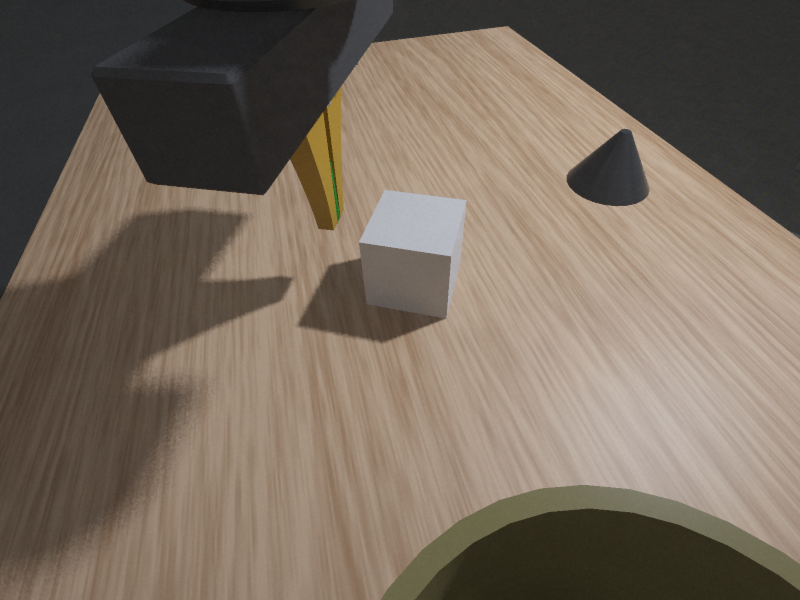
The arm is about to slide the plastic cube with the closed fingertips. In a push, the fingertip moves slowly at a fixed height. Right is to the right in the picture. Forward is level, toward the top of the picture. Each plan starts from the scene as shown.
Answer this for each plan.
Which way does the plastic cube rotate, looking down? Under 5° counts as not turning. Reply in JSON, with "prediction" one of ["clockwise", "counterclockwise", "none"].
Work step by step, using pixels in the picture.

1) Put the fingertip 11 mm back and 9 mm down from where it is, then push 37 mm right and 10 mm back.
Center of mass: [415, 253]
Path: [331, 250] to [415, 264]
Looking along the push, its line passes 12 mm right of the center of mass.
Pushing on the right turns it counterclockwise.
Answer: {"prediction": "counterclockwise"}

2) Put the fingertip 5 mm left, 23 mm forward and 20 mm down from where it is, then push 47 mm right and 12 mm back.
Center of mass: [415, 253]
Path: [333, 225] to [424, 238]
Looking along the push, its line passes 18 mm left of the center of mass.
Pushing on the left turns it clockwise.
Answer: {"prediction": "clockwise"}
